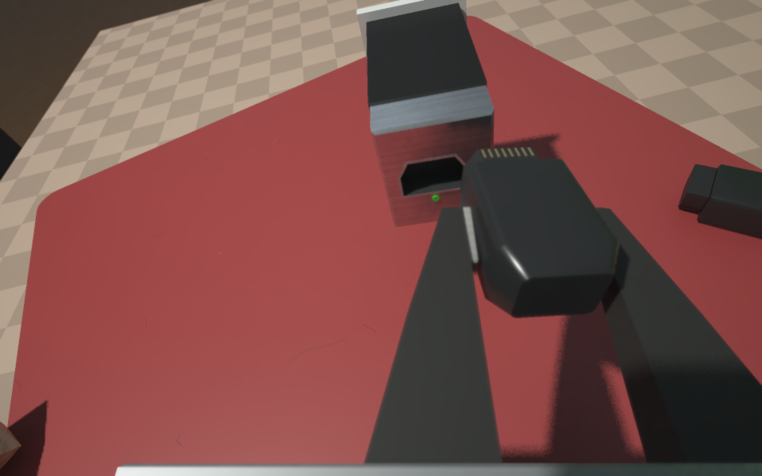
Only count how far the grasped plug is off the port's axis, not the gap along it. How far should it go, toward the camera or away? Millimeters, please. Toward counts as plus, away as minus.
-8.6 mm

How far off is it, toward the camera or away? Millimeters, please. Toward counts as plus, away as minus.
+8.6 mm

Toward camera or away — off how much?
8.6 mm toward the camera.

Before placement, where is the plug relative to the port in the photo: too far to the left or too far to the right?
It's too far to the right.

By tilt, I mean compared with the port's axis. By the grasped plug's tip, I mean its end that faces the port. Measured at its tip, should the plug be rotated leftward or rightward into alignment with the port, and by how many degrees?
Rightward, 4°

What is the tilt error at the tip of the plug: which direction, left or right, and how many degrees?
Left, 4°

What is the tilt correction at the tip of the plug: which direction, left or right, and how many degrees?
Right, 4°

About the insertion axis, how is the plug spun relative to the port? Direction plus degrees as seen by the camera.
CW 11°

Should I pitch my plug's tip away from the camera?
No.

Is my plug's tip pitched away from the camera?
Yes.

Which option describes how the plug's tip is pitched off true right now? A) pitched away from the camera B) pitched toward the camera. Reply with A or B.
A
